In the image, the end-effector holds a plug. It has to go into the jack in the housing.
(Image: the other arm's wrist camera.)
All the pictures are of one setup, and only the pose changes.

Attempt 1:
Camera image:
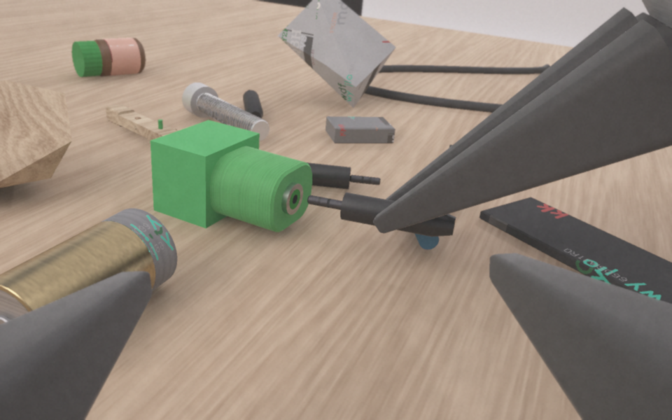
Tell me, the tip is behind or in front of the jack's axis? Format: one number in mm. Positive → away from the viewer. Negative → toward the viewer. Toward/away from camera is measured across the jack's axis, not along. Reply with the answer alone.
2
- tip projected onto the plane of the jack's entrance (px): (298, 196)

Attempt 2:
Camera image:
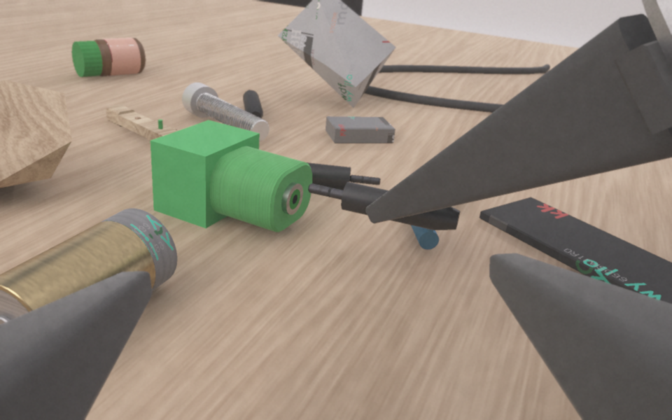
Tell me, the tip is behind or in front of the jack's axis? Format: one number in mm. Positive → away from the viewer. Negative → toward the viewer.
-3
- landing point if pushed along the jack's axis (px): (295, 183)

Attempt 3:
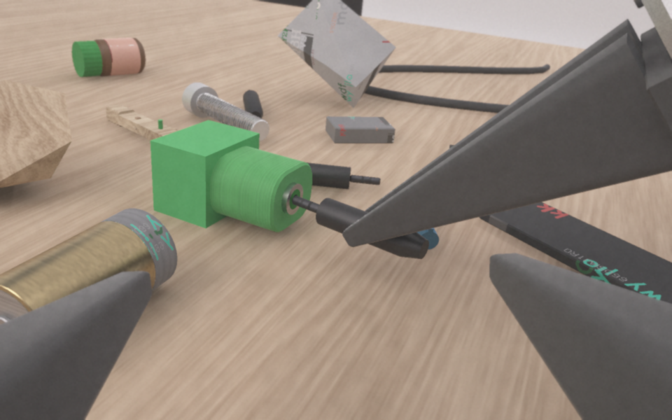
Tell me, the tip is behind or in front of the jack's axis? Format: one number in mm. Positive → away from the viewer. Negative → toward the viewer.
-1
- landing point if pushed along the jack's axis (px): (293, 199)

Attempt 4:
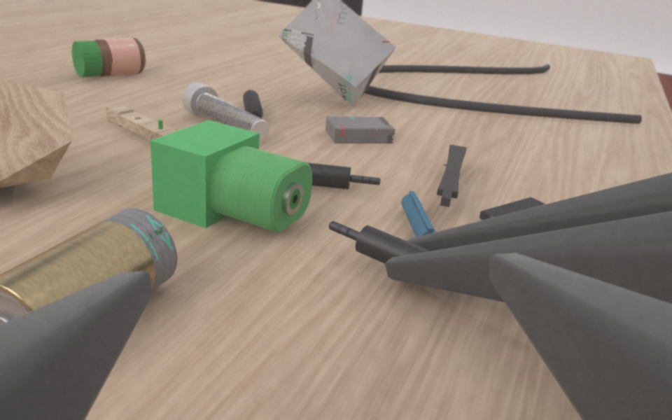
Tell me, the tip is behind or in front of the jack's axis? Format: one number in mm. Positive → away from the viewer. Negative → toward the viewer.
2
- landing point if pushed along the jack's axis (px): (293, 213)

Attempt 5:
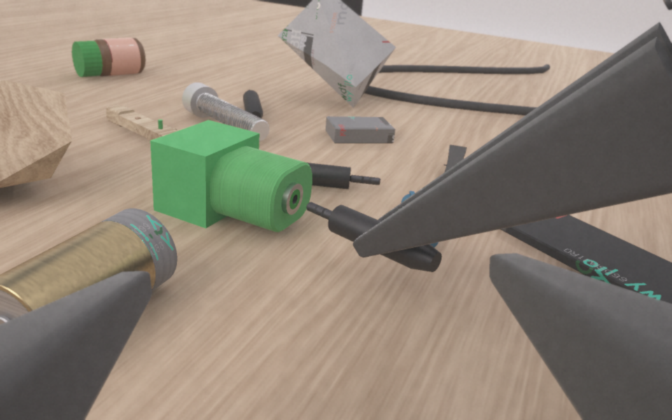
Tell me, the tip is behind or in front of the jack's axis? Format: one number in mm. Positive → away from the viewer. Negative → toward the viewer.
-4
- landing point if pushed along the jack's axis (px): (290, 200)

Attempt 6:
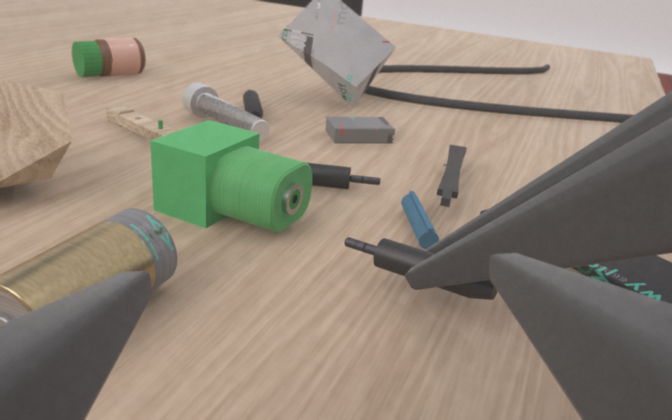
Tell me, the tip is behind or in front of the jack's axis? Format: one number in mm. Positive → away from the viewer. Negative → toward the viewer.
-3
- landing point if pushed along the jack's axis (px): (284, 221)

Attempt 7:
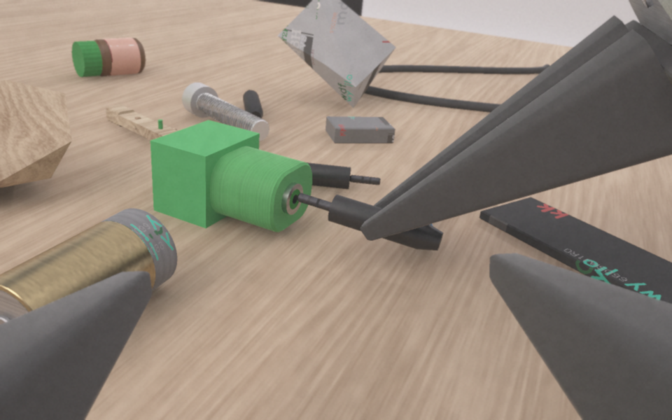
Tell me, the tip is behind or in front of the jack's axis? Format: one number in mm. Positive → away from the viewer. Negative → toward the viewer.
-1
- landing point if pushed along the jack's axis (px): (295, 195)
